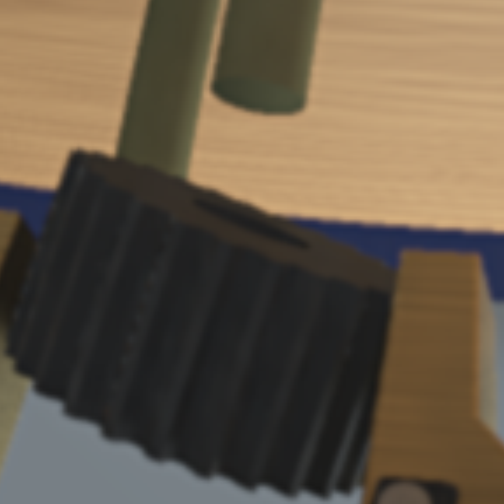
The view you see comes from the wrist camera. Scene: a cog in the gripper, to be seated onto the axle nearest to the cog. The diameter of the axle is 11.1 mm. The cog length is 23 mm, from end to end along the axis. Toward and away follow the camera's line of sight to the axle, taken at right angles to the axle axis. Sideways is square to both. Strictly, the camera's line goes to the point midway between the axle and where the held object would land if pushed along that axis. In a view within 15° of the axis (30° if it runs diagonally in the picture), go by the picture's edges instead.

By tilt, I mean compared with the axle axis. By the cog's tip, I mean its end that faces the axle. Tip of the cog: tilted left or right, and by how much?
Right by 11°
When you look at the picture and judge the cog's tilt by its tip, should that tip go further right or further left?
The tip should go further left.
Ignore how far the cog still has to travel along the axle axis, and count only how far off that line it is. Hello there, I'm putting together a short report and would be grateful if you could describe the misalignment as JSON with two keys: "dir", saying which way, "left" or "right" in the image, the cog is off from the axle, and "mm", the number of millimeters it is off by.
{"dir": "right", "mm": 1.4}
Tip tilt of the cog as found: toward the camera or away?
As found, the tip is tilted 21° toward the camera.
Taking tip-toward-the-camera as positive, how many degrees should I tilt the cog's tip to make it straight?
-21 degrees
